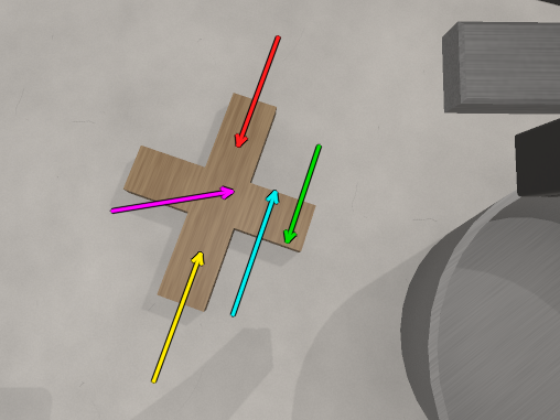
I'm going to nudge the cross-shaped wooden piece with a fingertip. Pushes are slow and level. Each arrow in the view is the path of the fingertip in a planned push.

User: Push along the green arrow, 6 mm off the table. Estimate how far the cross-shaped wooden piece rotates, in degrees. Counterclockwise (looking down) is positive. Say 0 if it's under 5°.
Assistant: -29
